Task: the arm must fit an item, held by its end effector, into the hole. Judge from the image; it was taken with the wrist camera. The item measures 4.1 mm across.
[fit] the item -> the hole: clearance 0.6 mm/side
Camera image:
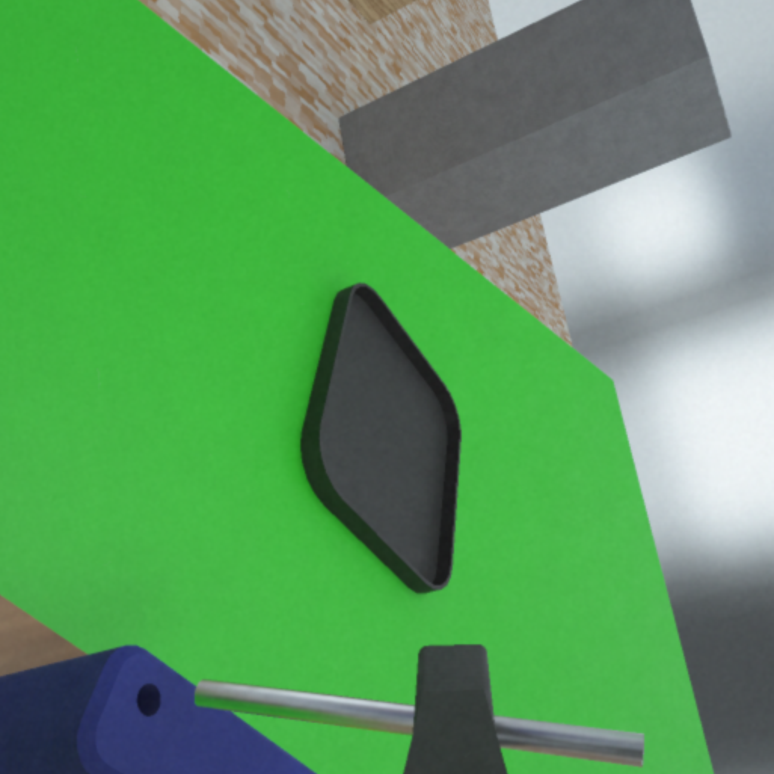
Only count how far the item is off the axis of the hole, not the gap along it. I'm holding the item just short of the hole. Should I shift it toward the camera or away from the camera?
I should shift it away from the camera.
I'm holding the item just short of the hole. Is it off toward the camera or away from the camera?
It's off toward the camera.
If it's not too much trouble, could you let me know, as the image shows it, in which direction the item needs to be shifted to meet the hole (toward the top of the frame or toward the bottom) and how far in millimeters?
Toward the top of the frame, 0.6 mm
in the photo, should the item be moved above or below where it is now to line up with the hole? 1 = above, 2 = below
1
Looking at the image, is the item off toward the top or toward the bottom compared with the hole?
It's off toward the bottom of the image.
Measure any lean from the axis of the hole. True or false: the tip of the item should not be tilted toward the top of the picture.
True
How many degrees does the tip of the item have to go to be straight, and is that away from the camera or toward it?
10°, away from the camera
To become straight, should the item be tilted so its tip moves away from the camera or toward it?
It should be tilted so its tip moves away from the camera.
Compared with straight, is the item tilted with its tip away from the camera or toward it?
It's tilted with its tip toward the camera.
